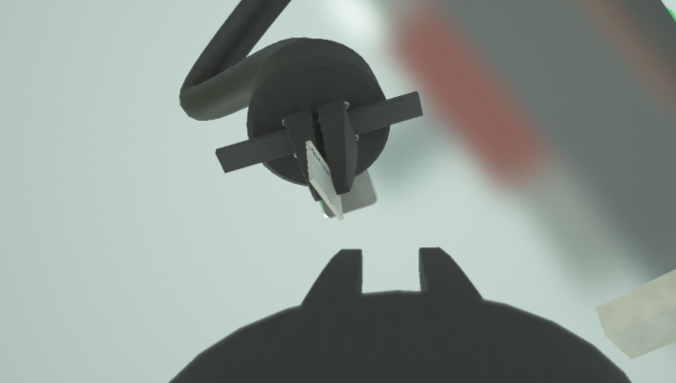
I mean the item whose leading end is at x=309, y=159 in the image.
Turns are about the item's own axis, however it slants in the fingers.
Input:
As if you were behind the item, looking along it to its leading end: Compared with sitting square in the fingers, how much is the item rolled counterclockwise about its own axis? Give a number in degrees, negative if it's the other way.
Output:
4
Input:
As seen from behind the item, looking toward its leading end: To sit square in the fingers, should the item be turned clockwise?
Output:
yes
